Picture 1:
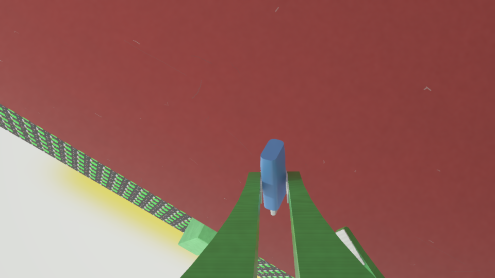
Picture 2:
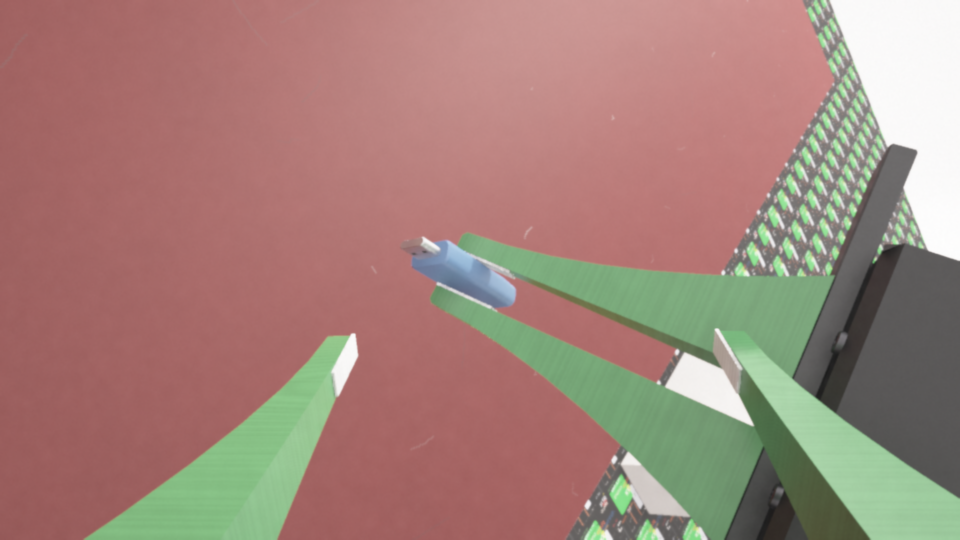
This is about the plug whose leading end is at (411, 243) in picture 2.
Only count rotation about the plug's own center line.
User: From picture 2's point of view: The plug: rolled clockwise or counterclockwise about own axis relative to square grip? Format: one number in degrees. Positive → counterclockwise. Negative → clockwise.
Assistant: 22.8
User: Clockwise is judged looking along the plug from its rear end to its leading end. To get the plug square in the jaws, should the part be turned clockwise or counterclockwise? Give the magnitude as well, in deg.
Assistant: counterclockwise, 22.8°
